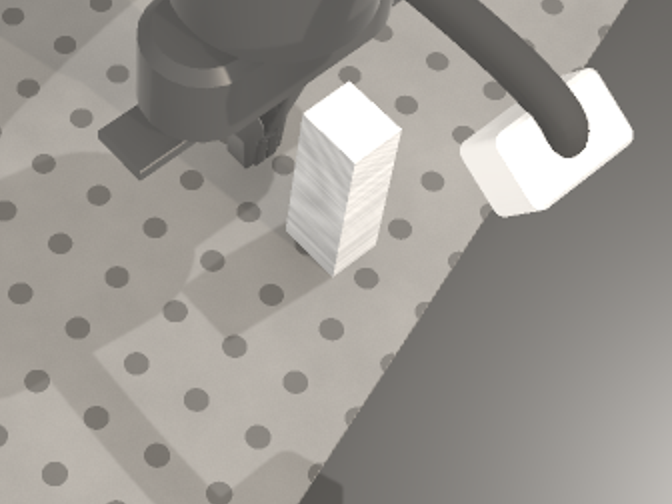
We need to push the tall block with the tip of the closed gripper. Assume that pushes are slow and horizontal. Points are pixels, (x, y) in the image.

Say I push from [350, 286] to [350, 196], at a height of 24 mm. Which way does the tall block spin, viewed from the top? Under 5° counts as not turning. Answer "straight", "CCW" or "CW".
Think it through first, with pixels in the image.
In the image, it goes mostly up.
The center of mass is at [340, 182]. Projected to the push's height, it's at [336, 203].
The push's line passes right of the center of mass.
Pushing up, right of the center of mass, turns it counterclockwise.
Answer: CCW
